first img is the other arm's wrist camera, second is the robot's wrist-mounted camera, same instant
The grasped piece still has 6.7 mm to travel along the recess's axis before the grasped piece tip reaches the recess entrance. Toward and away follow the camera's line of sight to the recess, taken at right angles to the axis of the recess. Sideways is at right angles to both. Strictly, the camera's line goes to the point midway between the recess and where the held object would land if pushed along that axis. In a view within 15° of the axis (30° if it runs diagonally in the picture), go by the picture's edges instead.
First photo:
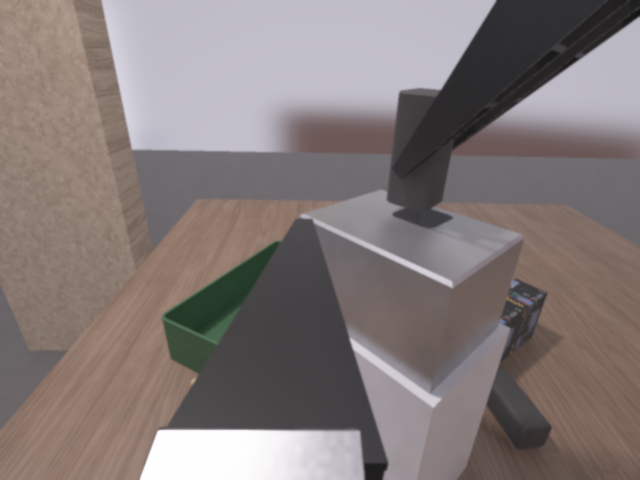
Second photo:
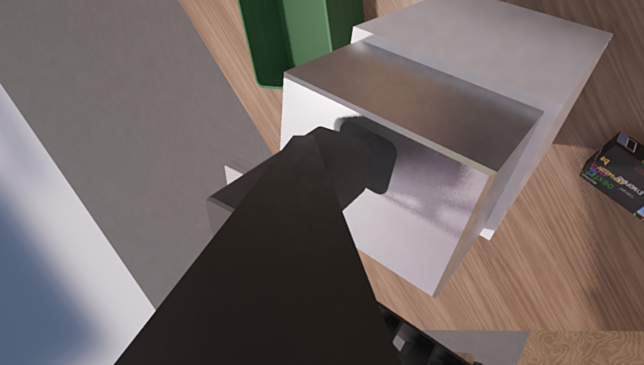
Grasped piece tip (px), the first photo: [414, 201]
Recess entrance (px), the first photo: [422, 215]
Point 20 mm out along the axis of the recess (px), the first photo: [427, 181]
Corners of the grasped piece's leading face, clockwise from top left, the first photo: [385, 201], [405, 191], [442, 201], [424, 213]
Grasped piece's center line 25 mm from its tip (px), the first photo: [420, 157]
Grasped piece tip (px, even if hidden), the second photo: [341, 158]
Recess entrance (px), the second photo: [363, 158]
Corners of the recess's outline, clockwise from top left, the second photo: [341, 116], [400, 145], [385, 199], [333, 169]
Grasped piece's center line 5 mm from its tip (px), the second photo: [333, 164]
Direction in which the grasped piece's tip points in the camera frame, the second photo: [0.60, -0.48, 0.64]
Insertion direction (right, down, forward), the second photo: [0.61, -0.46, 0.65]
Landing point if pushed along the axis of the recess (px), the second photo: [350, 152]
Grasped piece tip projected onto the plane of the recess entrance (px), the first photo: [412, 212]
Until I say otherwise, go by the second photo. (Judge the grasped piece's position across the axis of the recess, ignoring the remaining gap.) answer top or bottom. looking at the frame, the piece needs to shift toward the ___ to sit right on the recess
bottom
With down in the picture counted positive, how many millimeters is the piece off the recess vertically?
-5.3 mm
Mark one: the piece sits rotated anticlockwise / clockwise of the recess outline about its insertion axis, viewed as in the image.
anticlockwise
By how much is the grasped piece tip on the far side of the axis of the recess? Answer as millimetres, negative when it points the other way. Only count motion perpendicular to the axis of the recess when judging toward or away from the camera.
3.7
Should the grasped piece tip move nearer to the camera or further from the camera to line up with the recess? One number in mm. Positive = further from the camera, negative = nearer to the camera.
-3.7
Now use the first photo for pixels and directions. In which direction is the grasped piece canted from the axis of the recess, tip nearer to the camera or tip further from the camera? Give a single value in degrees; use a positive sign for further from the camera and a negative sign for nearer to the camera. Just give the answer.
1
